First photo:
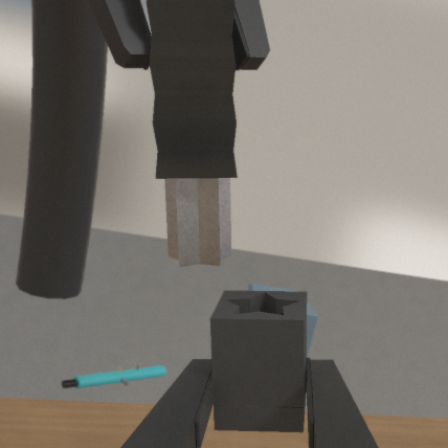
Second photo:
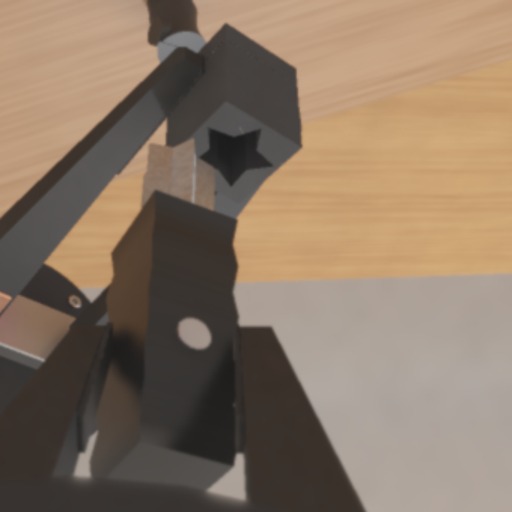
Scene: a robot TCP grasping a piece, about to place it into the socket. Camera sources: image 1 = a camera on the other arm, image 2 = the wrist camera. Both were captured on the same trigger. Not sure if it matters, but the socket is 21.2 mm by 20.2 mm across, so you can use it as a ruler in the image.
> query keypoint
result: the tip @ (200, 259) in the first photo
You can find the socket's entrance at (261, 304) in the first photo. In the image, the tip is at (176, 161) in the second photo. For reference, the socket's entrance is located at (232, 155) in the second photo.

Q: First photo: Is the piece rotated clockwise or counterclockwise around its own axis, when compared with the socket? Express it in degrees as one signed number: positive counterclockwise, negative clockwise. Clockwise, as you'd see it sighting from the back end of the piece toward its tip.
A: 9.7

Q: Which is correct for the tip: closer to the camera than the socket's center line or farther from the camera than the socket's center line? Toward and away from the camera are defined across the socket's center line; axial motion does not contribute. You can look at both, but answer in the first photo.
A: farther

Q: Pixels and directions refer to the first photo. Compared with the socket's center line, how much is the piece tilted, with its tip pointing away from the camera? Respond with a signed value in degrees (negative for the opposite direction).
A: 1.1

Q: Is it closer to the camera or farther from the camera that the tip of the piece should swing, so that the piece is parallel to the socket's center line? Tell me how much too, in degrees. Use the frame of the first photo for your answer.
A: 1.1° closer

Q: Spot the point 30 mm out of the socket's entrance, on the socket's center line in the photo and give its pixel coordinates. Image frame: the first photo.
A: (259, 193)

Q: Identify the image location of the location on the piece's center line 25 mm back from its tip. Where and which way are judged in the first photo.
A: (196, 164)

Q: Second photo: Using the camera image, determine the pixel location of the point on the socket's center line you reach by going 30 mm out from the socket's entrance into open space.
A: (233, 245)

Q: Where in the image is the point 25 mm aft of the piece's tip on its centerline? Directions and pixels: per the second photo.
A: (172, 243)

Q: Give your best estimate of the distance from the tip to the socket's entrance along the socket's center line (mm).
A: 12.5

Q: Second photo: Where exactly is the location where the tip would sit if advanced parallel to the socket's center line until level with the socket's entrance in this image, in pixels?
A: (178, 126)

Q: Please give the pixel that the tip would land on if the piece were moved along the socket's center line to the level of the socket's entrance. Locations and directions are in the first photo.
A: (201, 304)

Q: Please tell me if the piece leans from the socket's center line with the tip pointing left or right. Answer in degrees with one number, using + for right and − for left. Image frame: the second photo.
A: 0.1
